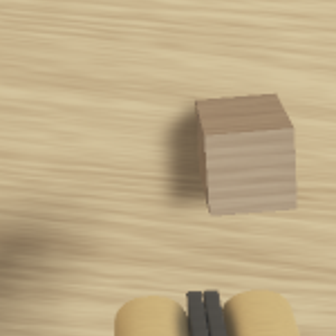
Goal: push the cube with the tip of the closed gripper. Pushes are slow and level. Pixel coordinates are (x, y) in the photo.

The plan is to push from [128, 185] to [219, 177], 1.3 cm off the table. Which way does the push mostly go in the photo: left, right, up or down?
right

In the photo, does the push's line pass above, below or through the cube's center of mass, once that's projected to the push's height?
Below it

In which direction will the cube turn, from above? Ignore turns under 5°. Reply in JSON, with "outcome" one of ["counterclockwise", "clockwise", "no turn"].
{"outcome": "counterclockwise"}
